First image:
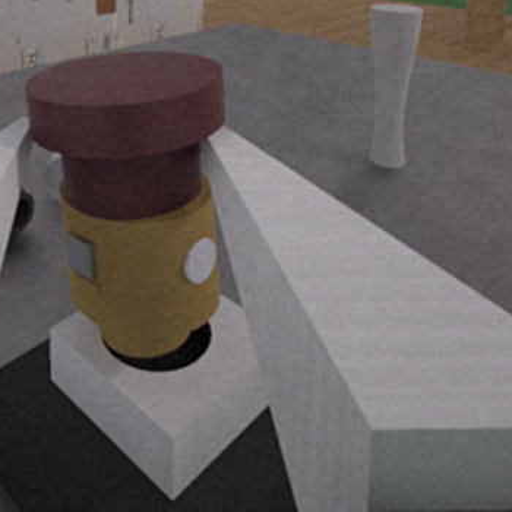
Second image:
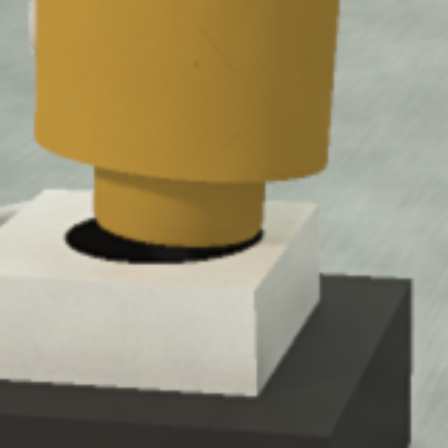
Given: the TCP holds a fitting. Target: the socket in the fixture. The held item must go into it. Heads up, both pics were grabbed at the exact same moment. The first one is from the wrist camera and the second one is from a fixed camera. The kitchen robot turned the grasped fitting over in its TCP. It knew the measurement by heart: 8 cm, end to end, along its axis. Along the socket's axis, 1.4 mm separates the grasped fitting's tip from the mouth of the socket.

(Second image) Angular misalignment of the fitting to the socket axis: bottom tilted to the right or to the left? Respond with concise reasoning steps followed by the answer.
Bottom at (178, 223)
30 mm back along its center line: (185, 44)
If it were straight, that would be at (169, 44)
The difference has a component of 16.2 px to the right
At about 6.03 px/mm, that's 16.2 / 6.03 = 2.7 mm
Its back end leans asin(2.7 / 30) = 5° that way, so its bottom points to the left
Answer: left
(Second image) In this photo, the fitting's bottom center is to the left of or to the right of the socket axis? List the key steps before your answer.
Bottom at (178, 223), socket at (164, 234)
Gap along the axis ≈ 1.4 mm
Pushed straight in, it lands at (178, 231)
Its miss has a component of 14.4 px to the right
Scale that way ≈ 5.79 px/mm
Offset = 14.4 / 5.79 = 2.5 mm
Answer: right
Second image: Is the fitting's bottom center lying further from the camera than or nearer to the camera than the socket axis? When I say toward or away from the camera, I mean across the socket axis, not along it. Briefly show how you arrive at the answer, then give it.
The second image: bottom at (178, 223), socket at (164, 234)
The first image: bottom at (146, 324), socket at (155, 328)
Let g be the gap along the axis, d the offset away from the second image's camera, and s the offset to the right in the second image
s ≈ 2.5 mm
In the second image it looks 1.8 mm out along the axis: 0.96 g + 0.28 d = 1.8
In the first image it looks 1.0 mm out along the axis: 0.78 g - 0.55 d + 0.29 s = 1.0
Solving: g = 1.4 mm, d = 1.5 mm
Answer: further
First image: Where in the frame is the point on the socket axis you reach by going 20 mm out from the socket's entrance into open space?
(155, 269)
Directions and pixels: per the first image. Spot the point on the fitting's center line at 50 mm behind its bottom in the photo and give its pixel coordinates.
(132, 170)
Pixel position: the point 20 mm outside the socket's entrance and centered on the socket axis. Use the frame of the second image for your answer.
(158, 117)
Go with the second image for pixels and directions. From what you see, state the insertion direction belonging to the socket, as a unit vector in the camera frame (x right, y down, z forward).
[-0.01, 0.87, 0.48]
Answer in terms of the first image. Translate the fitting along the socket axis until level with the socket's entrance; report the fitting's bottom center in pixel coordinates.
(146, 328)
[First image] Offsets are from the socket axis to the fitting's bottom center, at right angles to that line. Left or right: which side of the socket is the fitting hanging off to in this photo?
left
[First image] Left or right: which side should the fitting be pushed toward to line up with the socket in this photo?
right
